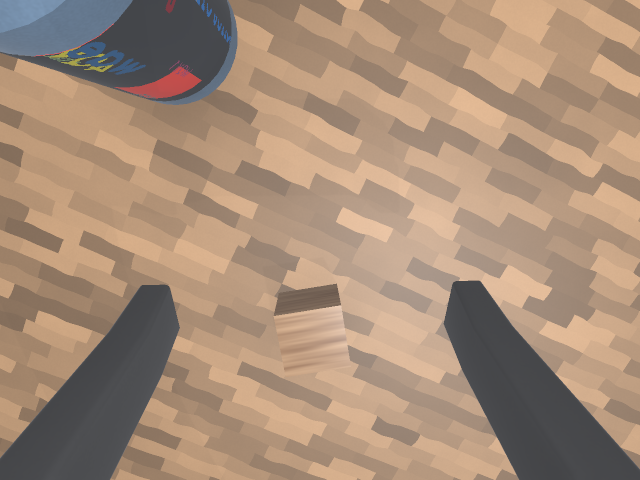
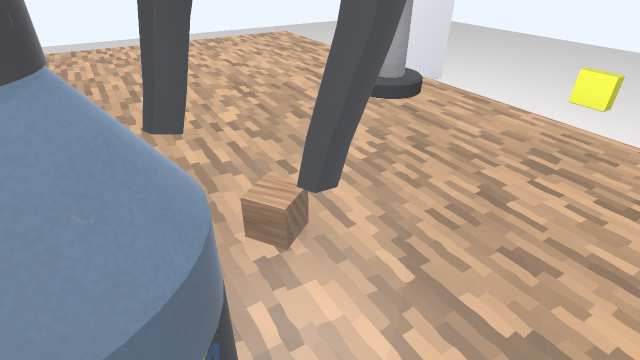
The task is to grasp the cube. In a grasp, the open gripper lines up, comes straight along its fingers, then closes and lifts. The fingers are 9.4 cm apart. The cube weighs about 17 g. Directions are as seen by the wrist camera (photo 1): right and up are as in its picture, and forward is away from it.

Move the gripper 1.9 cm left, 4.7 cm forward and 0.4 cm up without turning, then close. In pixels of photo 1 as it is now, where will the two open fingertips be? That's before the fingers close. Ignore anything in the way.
(171, 283) and (375, 280)

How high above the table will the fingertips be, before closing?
2.1 cm

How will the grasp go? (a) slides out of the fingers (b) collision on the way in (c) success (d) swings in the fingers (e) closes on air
a

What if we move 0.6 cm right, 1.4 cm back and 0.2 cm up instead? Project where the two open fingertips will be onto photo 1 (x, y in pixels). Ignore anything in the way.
(177, 308) and (481, 303)

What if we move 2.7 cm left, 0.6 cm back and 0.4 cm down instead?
(85, 322) and (371, 317)

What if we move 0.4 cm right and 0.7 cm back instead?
(181, 311) and (467, 307)
